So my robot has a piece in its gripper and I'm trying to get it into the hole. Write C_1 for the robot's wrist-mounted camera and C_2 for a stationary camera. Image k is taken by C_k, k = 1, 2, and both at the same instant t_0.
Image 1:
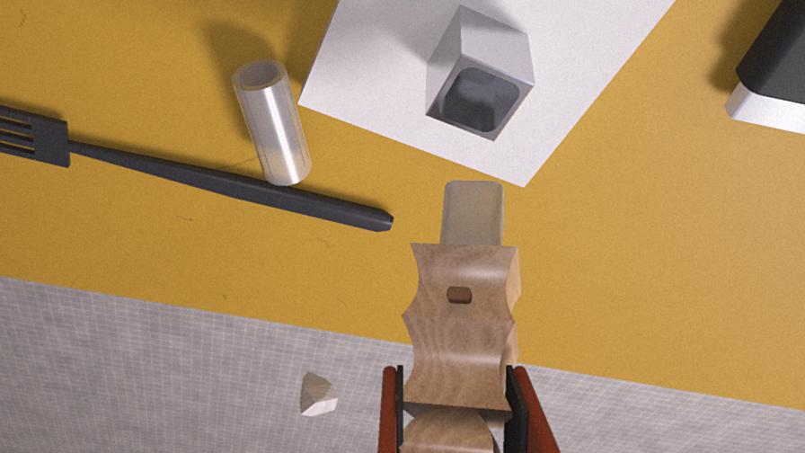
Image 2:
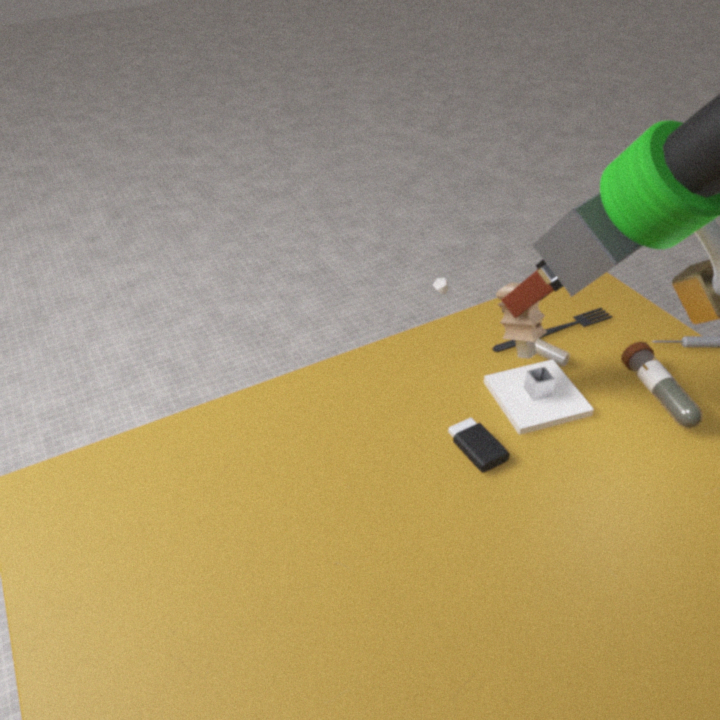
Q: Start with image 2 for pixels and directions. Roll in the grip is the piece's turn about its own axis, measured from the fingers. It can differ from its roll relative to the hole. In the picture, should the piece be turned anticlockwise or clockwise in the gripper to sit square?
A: clockwise
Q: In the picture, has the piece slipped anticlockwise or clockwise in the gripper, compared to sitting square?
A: anticlockwise
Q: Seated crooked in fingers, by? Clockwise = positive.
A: -10°
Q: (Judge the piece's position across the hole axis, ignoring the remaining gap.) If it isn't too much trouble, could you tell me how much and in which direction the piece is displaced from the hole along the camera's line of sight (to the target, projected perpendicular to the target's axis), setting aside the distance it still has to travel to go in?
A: 9.0 mm away from the camera
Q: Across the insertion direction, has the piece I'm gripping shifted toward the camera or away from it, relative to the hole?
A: It has shifted away from the camera.
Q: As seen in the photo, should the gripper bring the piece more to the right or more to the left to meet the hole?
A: It should bring it more to the right.
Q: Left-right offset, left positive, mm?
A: 15.1 mm
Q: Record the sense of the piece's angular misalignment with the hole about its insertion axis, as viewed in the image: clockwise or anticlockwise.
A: anticlockwise
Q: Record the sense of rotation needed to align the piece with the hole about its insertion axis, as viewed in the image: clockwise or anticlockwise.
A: clockwise
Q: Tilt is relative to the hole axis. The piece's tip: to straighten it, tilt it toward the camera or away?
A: Away, by 15°.
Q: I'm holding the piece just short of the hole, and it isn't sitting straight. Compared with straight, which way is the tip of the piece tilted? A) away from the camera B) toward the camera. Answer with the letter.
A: B
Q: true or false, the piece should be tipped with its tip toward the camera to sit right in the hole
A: false
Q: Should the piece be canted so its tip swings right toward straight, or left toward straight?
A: Left
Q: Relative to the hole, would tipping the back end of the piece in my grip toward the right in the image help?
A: Yes
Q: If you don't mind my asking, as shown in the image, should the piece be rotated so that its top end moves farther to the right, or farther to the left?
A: Its top end should move 16° farther to the right.
